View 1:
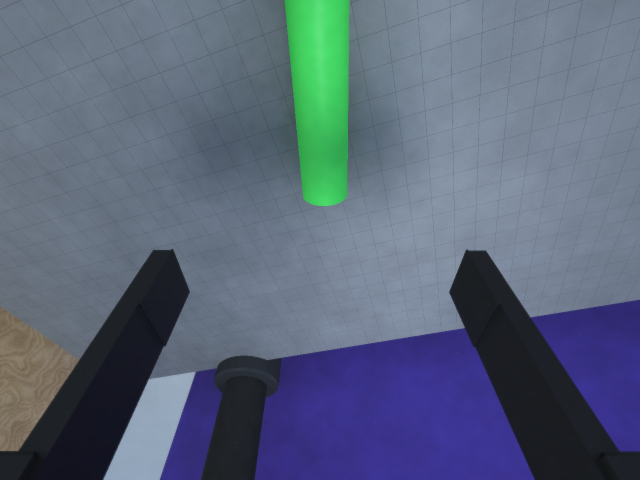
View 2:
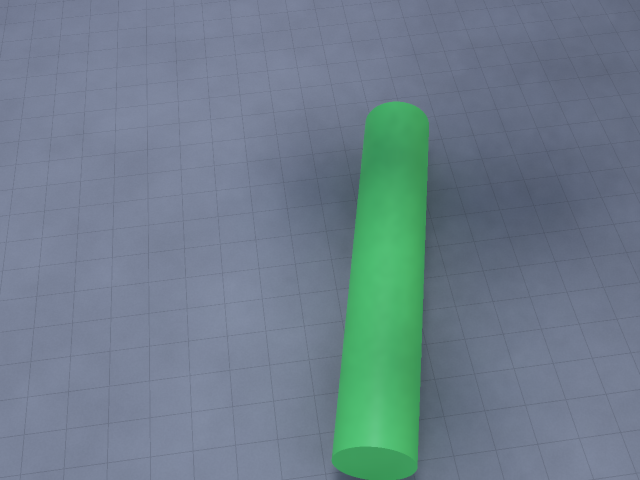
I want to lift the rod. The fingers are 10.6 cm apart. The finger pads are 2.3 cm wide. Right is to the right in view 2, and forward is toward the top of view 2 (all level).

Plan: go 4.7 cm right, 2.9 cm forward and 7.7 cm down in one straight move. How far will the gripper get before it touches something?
All the way
